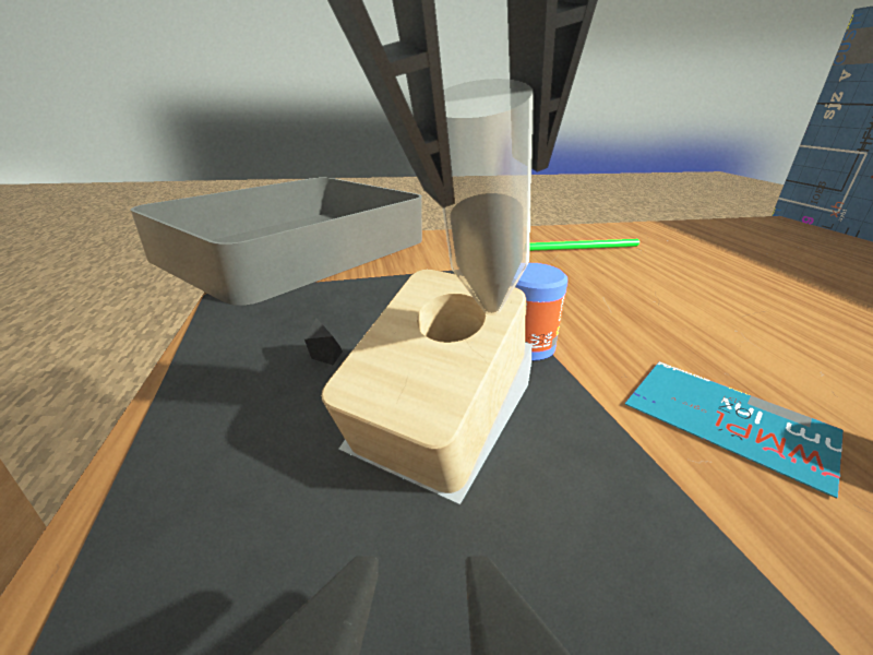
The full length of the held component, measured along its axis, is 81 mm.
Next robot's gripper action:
Shift the held component 18 mm left and 6 mm to the far side. Then guide it straight in.
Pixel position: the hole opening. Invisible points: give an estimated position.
[451, 316]
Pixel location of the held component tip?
[492, 309]
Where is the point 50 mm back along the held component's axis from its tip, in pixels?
[485, 198]
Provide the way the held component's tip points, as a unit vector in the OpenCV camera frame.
[0.14, 0.69, 0.71]
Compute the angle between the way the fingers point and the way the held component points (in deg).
0 deg
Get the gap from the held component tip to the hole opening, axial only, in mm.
8 mm
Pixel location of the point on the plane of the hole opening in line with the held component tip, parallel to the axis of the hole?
[492, 322]
